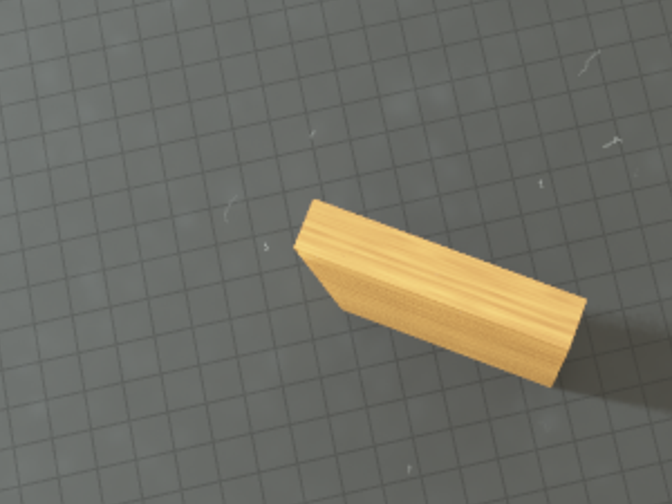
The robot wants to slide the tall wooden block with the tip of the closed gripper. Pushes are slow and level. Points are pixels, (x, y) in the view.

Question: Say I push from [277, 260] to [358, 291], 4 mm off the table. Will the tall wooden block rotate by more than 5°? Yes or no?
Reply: No
